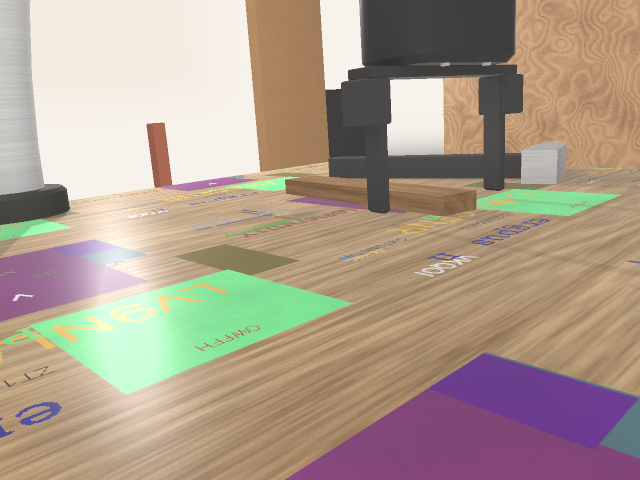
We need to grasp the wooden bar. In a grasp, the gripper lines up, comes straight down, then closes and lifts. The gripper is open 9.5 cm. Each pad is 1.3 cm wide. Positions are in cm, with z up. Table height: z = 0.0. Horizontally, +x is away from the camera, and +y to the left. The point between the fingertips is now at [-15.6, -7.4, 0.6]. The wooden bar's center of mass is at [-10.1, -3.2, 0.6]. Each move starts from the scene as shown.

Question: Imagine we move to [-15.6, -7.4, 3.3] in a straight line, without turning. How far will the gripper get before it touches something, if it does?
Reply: All the way

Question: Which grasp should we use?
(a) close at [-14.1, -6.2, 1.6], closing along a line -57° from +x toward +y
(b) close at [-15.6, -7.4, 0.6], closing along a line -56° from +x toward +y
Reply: (b)

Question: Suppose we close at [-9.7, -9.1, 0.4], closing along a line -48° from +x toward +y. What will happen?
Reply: A finger hits the wooden bar on the way in.

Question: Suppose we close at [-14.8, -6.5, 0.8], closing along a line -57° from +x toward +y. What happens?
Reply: It's held firmly, and lifts cleanly.

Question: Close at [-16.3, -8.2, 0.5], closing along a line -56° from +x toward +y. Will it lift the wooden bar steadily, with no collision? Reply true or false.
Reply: true

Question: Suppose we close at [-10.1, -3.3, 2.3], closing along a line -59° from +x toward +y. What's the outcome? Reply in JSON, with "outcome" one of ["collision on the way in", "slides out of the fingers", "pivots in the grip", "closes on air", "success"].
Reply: {"outcome": "closes on air"}

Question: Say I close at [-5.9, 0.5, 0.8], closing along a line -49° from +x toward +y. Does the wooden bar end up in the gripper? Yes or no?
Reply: Yes

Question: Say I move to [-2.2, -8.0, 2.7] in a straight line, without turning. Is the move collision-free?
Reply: Yes

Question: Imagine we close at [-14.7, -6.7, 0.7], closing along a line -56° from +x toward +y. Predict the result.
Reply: It's held firmly, and lifts cleanly.

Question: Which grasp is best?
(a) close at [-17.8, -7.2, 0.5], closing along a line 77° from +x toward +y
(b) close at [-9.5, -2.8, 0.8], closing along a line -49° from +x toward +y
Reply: (b)
